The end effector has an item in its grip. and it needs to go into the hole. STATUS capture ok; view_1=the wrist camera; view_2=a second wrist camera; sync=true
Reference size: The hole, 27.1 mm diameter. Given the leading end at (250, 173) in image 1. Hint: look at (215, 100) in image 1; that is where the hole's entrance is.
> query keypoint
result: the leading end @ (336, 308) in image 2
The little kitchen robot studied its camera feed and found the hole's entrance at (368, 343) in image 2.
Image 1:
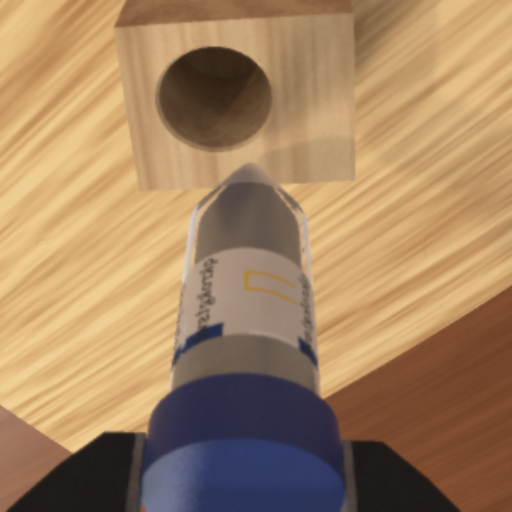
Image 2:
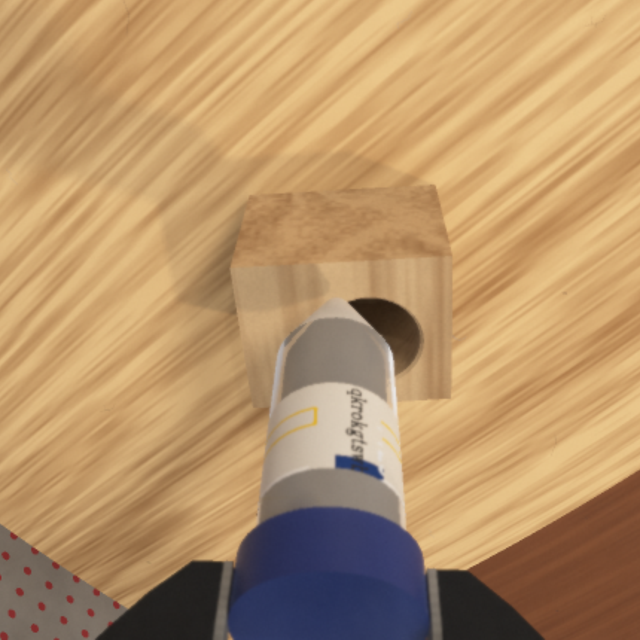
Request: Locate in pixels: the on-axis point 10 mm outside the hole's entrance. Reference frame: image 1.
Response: (212, 120)
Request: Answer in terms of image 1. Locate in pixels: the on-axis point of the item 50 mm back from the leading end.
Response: (246, 317)
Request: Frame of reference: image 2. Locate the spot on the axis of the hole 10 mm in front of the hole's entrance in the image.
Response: (369, 366)
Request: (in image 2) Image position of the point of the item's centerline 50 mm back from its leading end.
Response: (332, 451)
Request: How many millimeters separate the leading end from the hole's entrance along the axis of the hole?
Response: 7.6 mm
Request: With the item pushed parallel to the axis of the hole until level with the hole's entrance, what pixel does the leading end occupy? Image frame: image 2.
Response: (336, 292)
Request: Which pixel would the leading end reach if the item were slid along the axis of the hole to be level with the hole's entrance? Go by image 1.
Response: (250, 157)
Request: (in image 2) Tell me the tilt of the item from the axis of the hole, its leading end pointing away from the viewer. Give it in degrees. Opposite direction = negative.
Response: 0.0
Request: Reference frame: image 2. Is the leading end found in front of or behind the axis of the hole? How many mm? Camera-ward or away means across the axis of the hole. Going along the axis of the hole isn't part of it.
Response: In front, 15.8 mm
